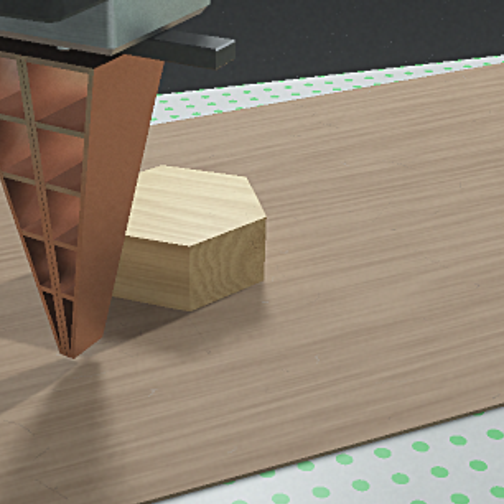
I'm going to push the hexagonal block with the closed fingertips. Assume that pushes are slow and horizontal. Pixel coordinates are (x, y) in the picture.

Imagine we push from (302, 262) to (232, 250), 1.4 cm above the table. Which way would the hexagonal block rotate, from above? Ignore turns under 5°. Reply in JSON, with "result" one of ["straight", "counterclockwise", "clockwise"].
{"result": "straight"}
